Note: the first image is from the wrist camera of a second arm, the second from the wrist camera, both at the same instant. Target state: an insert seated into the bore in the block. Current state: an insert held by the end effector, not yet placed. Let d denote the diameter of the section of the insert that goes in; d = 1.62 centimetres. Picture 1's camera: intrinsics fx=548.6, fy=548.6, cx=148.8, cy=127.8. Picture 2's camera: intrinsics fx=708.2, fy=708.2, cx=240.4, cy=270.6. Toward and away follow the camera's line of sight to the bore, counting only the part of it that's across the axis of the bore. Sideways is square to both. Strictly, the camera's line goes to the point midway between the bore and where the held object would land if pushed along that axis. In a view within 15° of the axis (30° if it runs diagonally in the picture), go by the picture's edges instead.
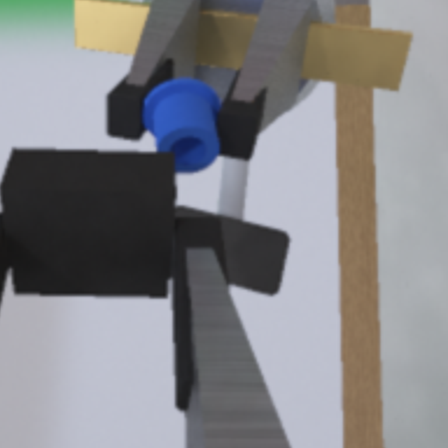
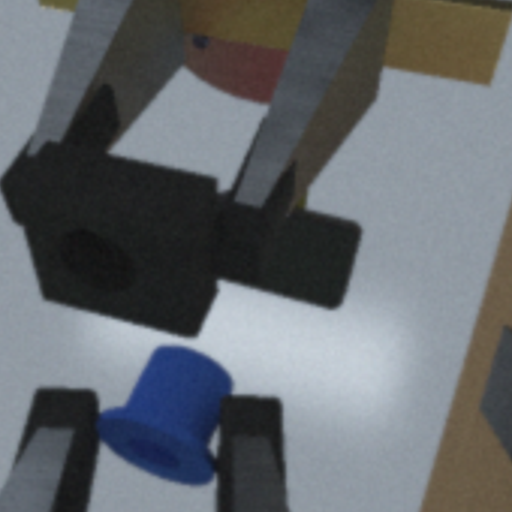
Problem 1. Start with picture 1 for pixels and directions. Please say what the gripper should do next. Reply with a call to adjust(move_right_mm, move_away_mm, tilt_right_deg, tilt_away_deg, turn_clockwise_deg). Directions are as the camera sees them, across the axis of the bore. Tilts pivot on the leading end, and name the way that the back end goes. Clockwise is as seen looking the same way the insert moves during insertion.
adjust(-25.0, 6.1, 3, 6, 0)
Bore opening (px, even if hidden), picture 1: (85, 200)
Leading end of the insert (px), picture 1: (187, 151)
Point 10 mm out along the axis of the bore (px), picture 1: (89, 174)
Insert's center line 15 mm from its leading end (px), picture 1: (182, 114)
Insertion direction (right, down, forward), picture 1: [0.01, 0.55, -0.83]
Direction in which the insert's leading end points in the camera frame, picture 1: [0.05, 0.64, -0.77]
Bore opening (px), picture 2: (93, 267)
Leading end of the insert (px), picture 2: (192, 371)
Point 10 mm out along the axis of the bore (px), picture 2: (69, 304)
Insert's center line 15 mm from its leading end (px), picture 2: (158, 444)
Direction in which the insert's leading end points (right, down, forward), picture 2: [0.35, -0.74, 0.57]
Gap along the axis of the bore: 12.4 mm
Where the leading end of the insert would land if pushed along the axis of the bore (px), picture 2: (215, 321)
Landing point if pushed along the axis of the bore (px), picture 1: (191, 182)
